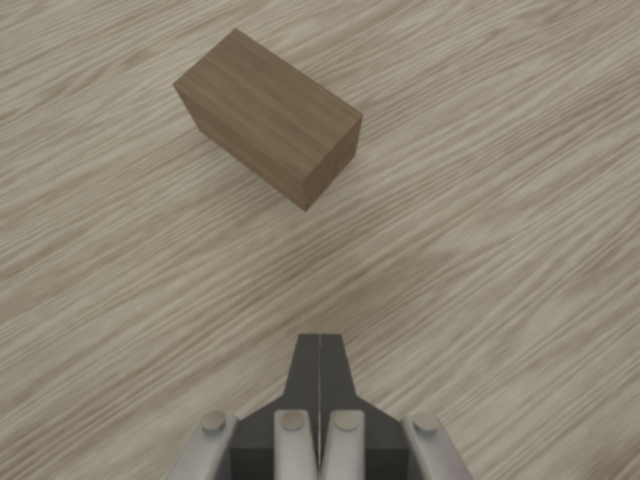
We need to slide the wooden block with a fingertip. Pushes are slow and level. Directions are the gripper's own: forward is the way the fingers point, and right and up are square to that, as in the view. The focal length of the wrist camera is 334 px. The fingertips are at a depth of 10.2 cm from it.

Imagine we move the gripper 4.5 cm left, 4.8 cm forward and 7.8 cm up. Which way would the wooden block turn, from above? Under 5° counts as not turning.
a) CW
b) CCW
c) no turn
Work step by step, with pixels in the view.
The push goes from [319, 365] to [203, 109].
In the view, it goes mostly up.
The center of mass is at [271, 123]. Projected to the push's height, it's at [269, 114].
The push's line passes left of the center of mass.
Pushing up, left of the center of mass, turns it clockwise.
Answer: a

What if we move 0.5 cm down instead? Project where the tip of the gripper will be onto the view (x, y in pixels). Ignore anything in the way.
[319, 379]

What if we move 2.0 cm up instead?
[320, 305]
